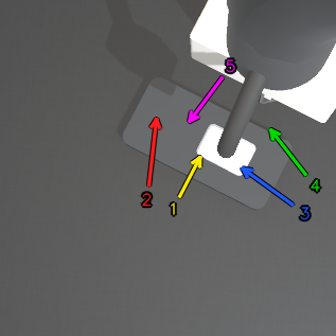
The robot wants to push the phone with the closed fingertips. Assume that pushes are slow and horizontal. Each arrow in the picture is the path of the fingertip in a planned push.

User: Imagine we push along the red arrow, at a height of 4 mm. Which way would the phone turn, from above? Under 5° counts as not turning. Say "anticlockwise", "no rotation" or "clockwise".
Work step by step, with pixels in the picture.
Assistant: The push goes from [148, 185] to [156, 119].
In the picture, it goes mostly up.
The center of mass is at [207, 143].
The push's line passes left of the center of mass.
Pushing up, left of the center of mass, turns it clockwise.
Answer: clockwise
